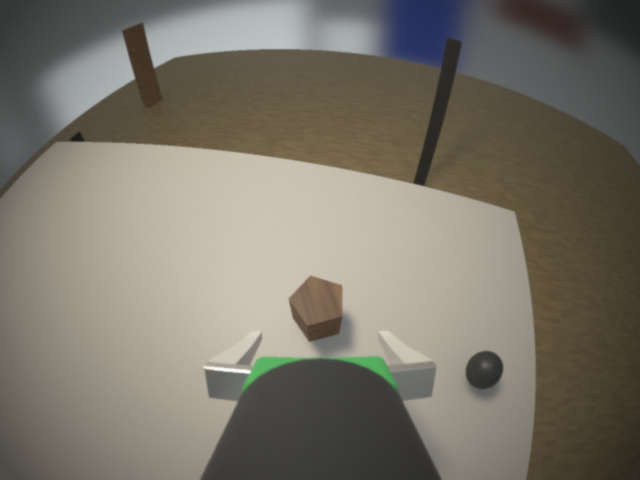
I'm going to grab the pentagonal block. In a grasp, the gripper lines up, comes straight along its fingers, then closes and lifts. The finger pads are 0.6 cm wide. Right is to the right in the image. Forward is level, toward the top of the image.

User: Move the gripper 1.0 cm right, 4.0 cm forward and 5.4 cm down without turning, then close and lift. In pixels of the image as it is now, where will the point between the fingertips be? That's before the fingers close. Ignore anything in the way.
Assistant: (331, 313)

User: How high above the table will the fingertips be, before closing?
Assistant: 3.1 cm

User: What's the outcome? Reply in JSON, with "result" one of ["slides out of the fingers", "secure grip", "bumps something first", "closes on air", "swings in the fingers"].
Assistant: {"result": "secure grip"}
